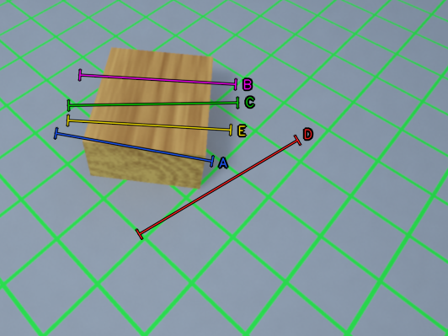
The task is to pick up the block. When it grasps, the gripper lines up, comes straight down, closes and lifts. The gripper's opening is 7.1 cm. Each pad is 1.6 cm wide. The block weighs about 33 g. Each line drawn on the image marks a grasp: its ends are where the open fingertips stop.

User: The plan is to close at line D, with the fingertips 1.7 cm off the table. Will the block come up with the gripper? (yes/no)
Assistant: no
